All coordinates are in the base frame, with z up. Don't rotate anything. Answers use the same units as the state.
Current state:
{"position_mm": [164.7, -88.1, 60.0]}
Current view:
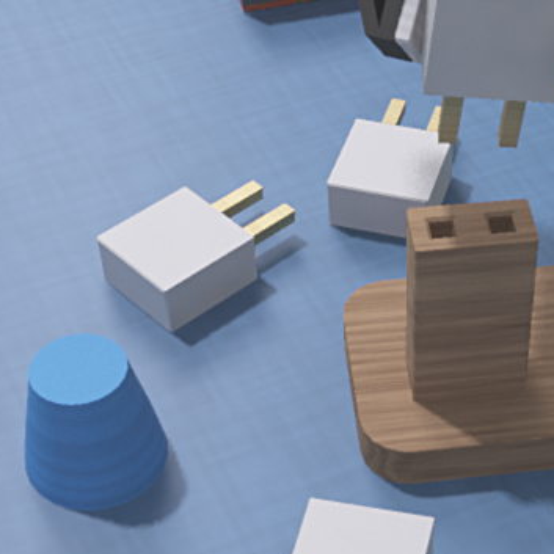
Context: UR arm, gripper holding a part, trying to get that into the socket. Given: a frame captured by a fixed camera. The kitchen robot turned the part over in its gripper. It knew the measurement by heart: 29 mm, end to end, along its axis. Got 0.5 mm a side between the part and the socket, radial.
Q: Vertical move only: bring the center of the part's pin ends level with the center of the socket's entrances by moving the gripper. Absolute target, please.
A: [164.7, -88.1, 50.5]
